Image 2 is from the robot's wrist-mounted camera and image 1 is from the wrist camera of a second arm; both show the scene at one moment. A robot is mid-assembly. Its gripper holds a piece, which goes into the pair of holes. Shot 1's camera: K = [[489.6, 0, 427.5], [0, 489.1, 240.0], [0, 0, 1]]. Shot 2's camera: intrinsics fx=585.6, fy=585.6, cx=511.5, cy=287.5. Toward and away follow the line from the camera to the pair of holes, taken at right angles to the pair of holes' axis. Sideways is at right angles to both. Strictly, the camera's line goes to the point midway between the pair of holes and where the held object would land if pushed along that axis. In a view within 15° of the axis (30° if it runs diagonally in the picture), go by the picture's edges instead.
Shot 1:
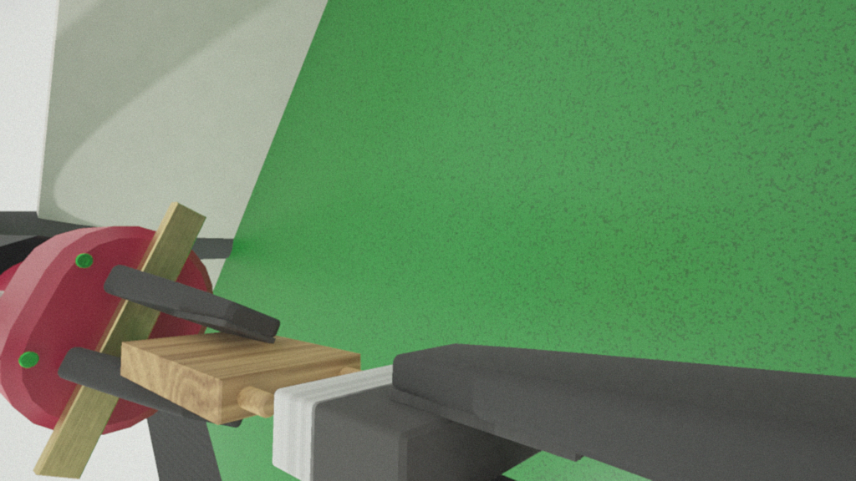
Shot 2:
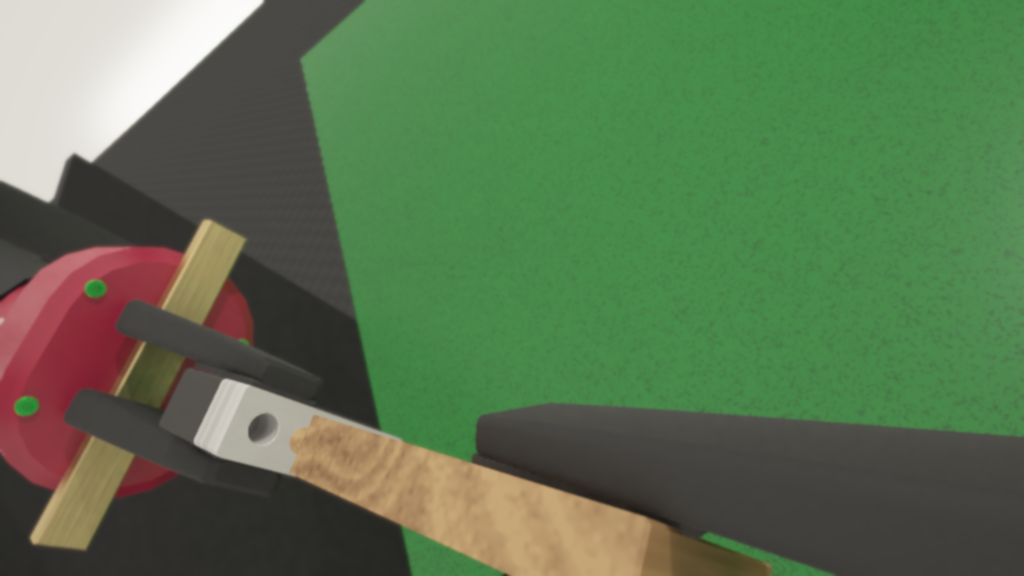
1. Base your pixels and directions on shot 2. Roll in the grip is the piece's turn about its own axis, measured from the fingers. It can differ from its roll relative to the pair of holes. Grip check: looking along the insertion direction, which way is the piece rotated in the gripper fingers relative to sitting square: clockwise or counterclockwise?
Clockwise
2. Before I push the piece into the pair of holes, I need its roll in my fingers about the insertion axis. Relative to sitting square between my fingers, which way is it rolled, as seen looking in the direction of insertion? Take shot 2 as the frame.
Clockwise
